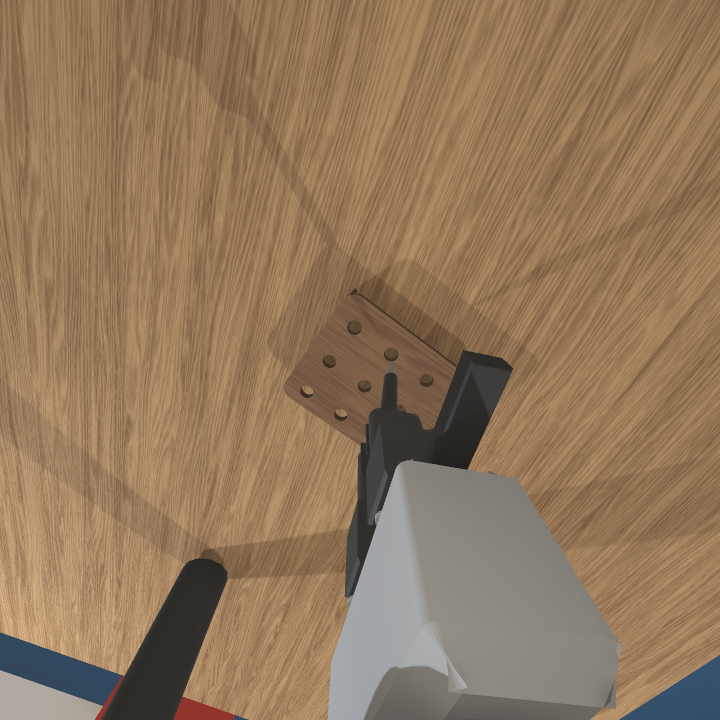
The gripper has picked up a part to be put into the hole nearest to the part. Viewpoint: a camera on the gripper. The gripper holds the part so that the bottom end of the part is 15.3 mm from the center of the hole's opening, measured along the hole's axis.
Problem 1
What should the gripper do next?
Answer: It's lined up and straight, so slide it straight in.
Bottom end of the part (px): (391, 363)
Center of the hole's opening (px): (391, 354)
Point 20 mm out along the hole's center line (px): (390, 364)
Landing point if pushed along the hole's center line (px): (392, 355)
